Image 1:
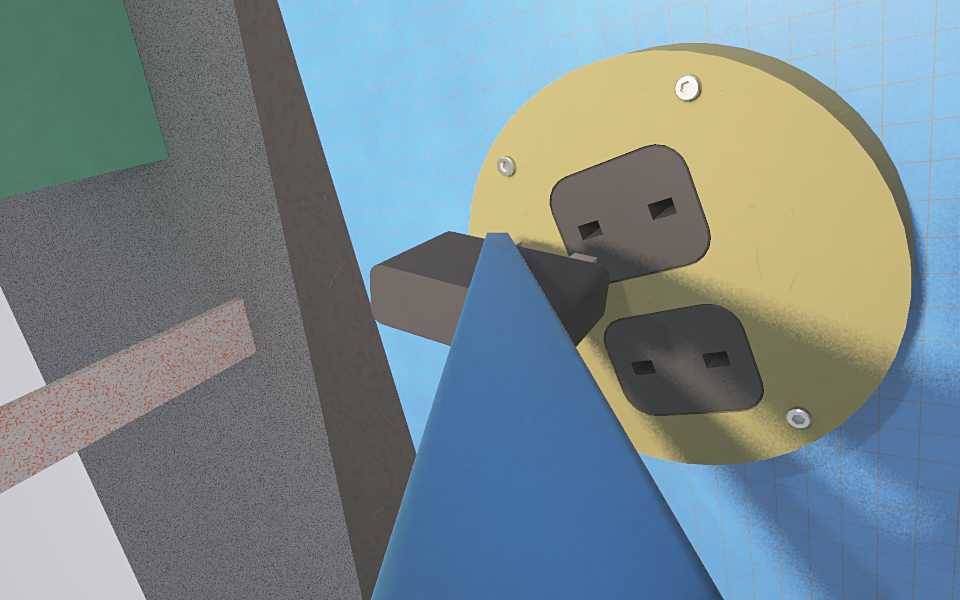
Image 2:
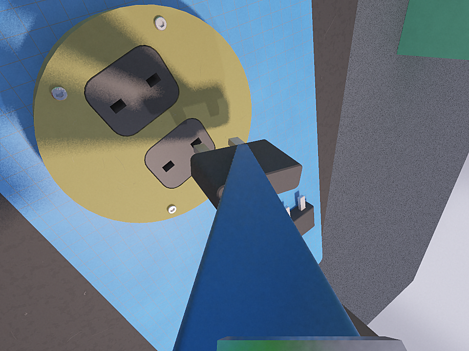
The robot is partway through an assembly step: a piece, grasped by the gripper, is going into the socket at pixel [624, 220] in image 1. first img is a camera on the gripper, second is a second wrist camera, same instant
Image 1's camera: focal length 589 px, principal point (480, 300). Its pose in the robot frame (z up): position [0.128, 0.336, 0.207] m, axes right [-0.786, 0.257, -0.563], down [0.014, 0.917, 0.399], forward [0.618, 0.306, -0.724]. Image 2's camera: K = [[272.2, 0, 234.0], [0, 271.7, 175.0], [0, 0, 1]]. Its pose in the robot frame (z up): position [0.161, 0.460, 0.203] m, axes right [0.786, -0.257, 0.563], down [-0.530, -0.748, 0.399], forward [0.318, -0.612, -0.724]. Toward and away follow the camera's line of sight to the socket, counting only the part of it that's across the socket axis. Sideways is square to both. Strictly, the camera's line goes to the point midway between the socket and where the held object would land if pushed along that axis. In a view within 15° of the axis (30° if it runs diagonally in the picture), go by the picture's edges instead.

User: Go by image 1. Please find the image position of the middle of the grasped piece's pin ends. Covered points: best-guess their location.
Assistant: (547, 253)
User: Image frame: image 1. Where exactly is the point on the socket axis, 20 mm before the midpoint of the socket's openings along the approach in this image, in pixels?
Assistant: (593, 244)
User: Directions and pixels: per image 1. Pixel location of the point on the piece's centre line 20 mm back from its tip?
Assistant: (516, 275)
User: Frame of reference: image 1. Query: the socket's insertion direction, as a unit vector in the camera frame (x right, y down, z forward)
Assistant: [0.56, -0.40, 0.72]
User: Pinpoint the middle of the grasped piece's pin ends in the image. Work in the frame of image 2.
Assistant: (215, 143)
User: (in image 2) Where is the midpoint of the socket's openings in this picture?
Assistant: (182, 154)
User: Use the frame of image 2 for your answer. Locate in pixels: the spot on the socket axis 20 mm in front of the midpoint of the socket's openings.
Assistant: (197, 166)
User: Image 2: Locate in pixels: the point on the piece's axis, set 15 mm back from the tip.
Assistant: (227, 155)
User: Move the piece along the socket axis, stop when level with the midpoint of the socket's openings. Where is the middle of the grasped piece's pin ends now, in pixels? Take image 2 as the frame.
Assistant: (204, 136)
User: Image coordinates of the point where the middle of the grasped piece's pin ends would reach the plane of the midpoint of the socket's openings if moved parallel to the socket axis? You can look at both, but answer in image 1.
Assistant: (571, 236)
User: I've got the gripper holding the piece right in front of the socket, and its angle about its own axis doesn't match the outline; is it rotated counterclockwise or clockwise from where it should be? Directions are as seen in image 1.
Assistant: It's rotated 28° clockwise from where it should be.
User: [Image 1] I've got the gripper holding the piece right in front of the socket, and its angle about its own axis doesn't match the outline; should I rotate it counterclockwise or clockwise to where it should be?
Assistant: Rotate it 28° counterclockwise.
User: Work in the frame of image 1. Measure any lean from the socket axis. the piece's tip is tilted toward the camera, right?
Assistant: no
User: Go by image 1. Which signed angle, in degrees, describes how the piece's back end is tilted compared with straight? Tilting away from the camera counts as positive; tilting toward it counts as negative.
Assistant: -7°
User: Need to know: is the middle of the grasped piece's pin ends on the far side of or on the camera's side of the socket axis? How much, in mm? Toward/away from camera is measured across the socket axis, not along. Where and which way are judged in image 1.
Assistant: 16.8 mm to the far side
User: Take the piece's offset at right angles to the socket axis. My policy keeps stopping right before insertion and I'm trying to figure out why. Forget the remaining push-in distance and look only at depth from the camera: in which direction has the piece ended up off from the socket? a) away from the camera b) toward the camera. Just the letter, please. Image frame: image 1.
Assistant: a
